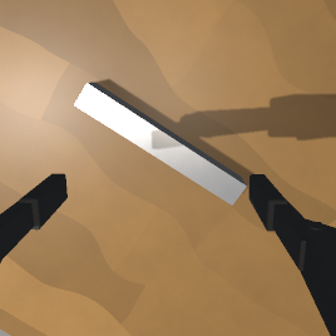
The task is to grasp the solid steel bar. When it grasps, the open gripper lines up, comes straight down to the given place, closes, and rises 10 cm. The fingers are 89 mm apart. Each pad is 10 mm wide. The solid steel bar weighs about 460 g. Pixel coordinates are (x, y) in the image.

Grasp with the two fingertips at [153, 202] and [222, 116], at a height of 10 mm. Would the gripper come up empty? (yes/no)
no
